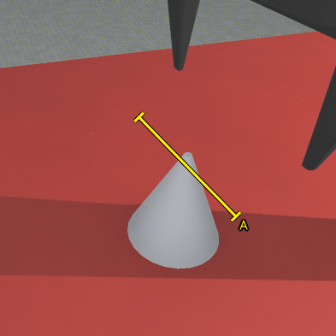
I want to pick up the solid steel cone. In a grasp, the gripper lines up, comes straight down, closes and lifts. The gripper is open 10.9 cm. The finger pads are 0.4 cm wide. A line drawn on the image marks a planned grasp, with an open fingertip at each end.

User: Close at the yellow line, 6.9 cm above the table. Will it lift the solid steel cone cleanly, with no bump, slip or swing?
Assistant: No
